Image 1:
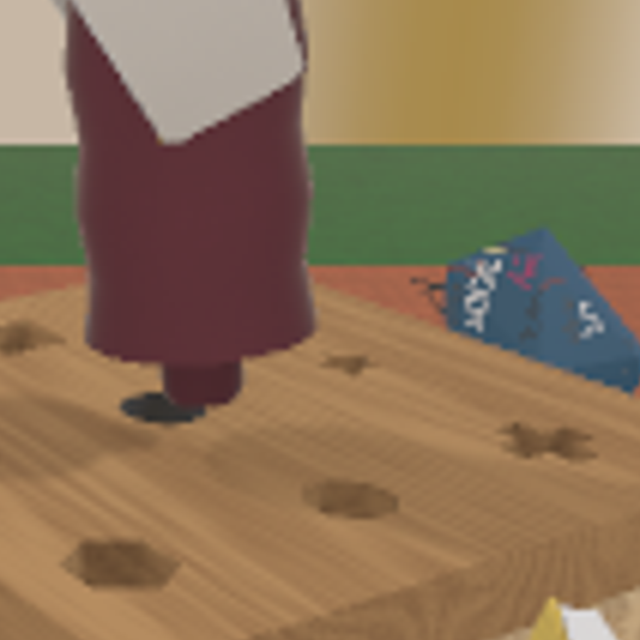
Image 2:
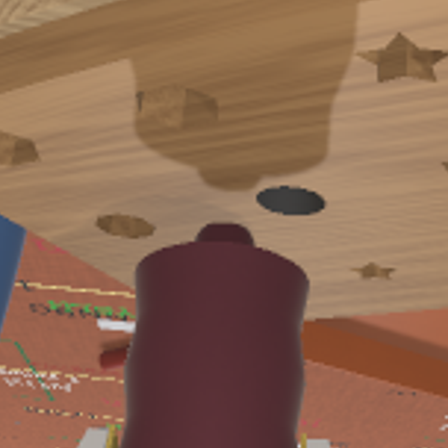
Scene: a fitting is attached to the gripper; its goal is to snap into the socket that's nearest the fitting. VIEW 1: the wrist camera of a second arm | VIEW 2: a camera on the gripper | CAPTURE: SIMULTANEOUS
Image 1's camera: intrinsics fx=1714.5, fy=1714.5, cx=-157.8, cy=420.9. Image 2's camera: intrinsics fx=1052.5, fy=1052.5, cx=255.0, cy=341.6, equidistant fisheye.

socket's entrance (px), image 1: (162, 408)
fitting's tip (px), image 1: (203, 396)
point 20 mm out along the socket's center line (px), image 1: (174, 212)
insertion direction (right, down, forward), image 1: [0.02, 0.93, 0.37]
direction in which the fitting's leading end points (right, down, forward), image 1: [0.12, 0.94, 0.33]
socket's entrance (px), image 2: (290, 201)
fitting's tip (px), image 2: (225, 234)
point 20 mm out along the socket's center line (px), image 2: (276, 357)
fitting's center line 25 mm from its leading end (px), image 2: (211, 426)
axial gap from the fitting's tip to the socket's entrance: 4 mm
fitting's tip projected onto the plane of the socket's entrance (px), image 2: (228, 203)
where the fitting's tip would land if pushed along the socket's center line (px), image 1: (200, 437)

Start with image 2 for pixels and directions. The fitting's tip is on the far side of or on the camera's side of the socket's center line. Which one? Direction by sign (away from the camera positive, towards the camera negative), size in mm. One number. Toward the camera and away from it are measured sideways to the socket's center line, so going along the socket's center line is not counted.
+3

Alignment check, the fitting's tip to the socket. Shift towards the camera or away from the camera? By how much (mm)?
towards, 3 mm

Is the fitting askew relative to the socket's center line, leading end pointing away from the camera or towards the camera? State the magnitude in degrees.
away, 6°

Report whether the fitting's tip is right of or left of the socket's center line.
left

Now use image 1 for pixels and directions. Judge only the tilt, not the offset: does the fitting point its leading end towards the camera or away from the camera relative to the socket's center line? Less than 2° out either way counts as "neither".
neither
